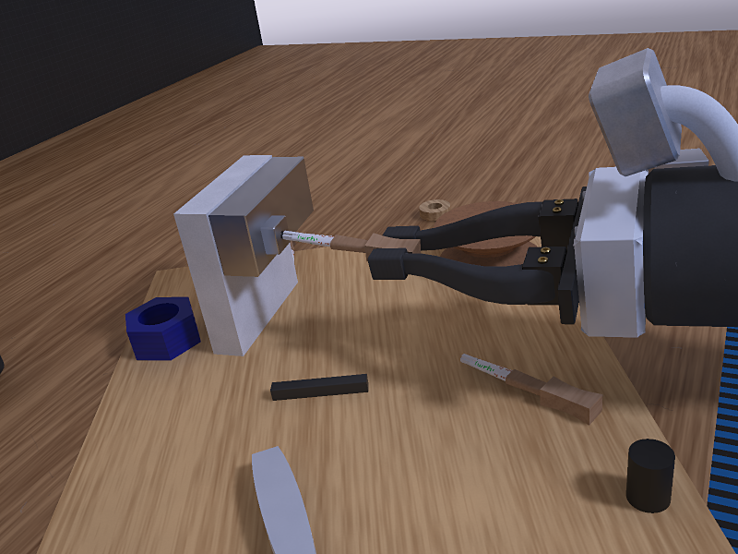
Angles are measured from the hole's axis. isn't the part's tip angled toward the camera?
no

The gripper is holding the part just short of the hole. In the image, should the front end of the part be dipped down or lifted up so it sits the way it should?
down

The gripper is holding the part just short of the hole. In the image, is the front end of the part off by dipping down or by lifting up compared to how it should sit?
up

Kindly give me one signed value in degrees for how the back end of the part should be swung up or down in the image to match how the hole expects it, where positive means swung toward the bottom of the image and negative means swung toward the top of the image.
-6°
